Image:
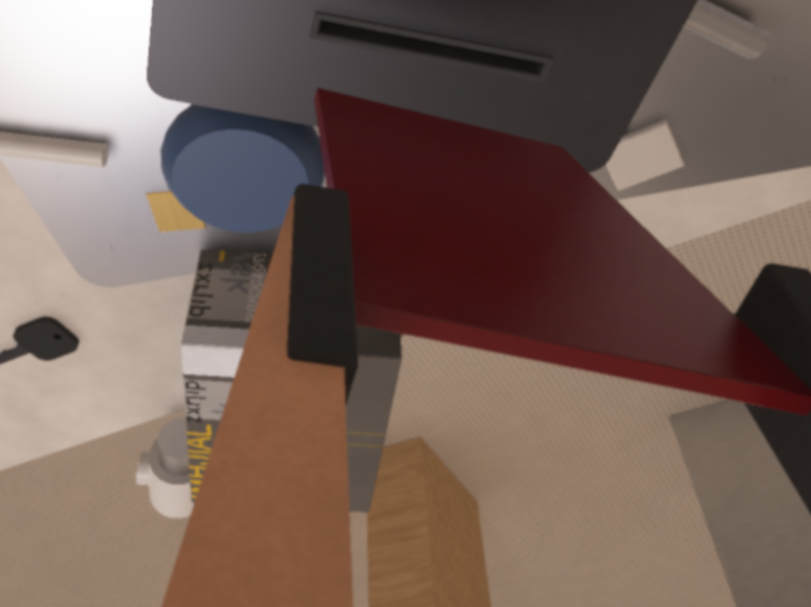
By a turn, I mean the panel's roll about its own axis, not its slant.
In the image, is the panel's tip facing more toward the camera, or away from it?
away
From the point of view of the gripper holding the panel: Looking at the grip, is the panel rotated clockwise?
yes
